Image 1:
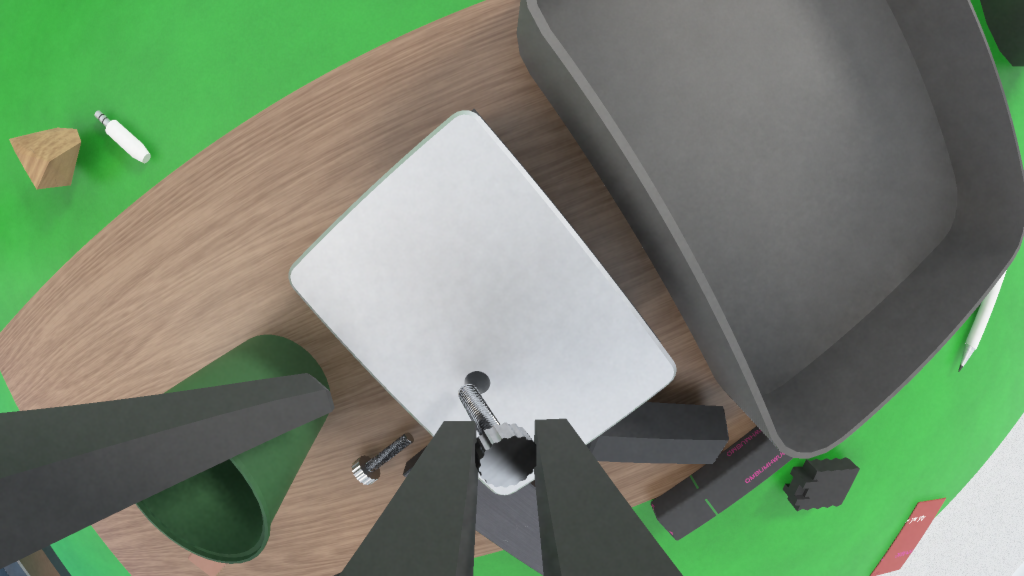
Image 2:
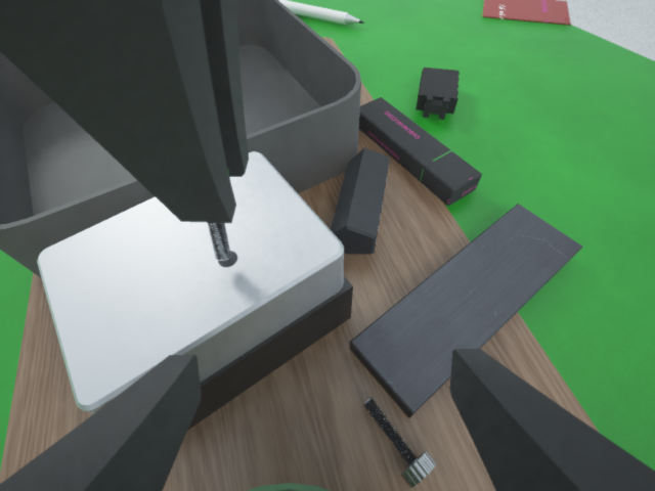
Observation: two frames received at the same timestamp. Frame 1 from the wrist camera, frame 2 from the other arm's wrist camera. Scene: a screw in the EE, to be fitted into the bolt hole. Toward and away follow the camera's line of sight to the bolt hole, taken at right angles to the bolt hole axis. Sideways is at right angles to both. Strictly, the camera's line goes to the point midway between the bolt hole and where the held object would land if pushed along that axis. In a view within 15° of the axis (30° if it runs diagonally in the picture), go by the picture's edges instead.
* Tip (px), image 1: (467, 392)
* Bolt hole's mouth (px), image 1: (477, 382)
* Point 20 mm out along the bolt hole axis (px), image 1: (473, 423)
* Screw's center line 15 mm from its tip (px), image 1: (486, 423)
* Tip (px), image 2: (223, 256)
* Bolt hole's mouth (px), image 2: (227, 258)
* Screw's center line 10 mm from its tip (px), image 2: (217, 230)
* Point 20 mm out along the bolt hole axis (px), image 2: (209, 221)
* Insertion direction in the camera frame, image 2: [0.04, 0.56, 0.83]
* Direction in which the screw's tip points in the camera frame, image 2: [-0.01, 0.80, 0.60]
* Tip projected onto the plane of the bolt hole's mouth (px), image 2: (227, 264)
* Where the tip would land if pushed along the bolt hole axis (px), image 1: (468, 383)
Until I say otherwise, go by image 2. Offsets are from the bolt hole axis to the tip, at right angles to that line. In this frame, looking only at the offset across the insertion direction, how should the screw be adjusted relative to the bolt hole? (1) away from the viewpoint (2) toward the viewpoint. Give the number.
1
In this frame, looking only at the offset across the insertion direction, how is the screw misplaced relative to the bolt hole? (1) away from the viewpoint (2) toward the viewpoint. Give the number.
2
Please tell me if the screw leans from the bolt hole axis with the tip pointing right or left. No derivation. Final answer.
Left
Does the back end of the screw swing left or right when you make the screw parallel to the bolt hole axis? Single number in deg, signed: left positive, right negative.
11
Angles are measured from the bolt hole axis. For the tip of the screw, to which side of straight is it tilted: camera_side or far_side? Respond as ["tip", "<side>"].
["tip", "camera_side"]
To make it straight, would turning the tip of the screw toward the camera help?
No
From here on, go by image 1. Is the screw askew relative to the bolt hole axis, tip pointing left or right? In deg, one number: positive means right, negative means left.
-19
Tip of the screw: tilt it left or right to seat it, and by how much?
Right by 19°
